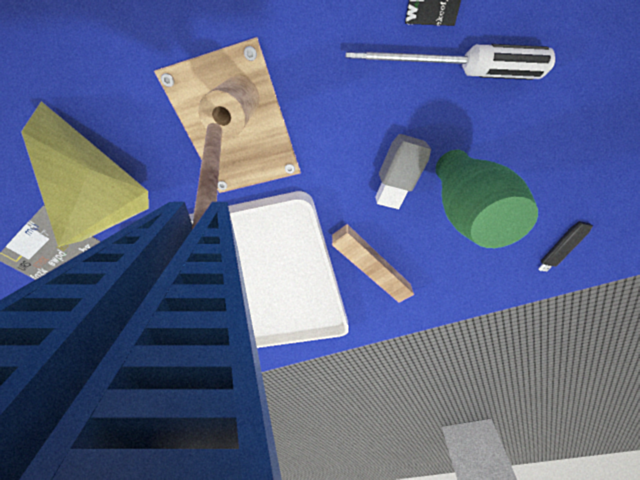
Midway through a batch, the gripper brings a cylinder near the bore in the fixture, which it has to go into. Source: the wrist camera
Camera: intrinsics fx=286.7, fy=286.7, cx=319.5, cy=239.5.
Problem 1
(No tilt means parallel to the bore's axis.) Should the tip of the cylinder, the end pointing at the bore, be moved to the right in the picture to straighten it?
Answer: Yes
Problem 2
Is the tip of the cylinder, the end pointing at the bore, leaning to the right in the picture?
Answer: No
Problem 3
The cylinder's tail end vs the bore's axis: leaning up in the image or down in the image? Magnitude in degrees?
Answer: 13 degrees down
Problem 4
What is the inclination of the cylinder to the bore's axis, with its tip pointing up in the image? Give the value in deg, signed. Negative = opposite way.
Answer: 13
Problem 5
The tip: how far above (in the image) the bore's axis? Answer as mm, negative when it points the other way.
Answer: -2.2
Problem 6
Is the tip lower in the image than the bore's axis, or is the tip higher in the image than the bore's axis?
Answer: lower
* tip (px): (214, 129)
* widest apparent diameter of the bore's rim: 21 px
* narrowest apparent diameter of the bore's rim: 17 px
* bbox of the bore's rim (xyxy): [212, 106, 231, 125]
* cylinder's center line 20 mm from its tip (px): (211, 157)
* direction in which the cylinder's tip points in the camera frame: [-0.17, -0.76, 0.62]
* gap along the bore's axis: 12.0 mm
